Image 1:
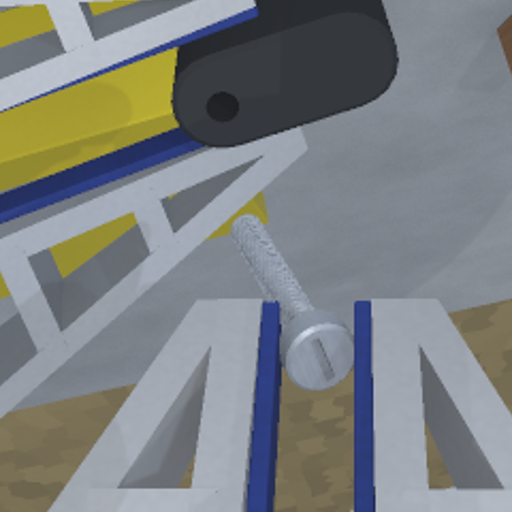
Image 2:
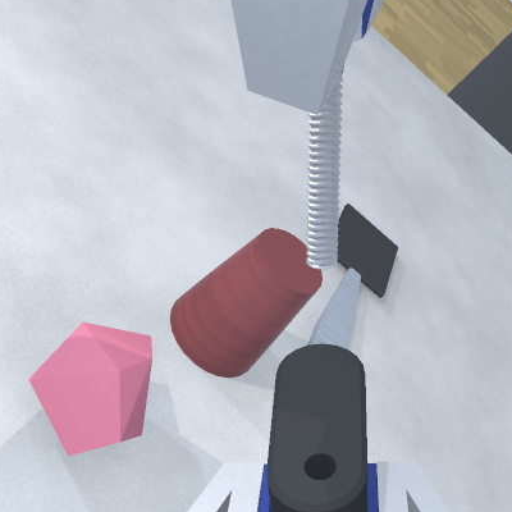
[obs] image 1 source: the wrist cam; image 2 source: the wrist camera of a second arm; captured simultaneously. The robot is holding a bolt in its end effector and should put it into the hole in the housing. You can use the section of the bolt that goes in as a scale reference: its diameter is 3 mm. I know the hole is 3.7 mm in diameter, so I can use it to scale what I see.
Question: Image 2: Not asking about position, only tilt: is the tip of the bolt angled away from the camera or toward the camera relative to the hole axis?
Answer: Toward

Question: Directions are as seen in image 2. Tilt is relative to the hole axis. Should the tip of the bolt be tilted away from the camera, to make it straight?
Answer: Yes

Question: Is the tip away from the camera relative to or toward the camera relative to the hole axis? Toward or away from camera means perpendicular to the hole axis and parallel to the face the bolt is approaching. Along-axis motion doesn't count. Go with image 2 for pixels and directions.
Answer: Away

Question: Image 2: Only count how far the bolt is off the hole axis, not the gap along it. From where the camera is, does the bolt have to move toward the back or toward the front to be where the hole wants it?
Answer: front

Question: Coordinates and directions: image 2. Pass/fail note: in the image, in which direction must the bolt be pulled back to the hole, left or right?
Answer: Left

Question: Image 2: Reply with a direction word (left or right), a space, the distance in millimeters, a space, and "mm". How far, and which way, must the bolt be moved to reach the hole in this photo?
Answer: left 1.0 mm
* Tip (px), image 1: (245, 228)
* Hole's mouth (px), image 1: (222, 107)
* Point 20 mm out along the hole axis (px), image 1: (220, 188)
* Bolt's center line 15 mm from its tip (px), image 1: (292, 307)
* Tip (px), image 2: (321, 263)
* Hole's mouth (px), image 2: (320, 466)
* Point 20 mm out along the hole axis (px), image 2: (314, 340)
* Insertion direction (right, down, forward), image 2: [0.00, 0.78, 0.63]
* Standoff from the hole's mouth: 27.8 mm
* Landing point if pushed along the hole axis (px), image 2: (328, 450)
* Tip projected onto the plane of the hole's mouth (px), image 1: (244, 107)

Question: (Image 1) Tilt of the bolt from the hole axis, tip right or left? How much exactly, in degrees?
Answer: Left, 14.3°
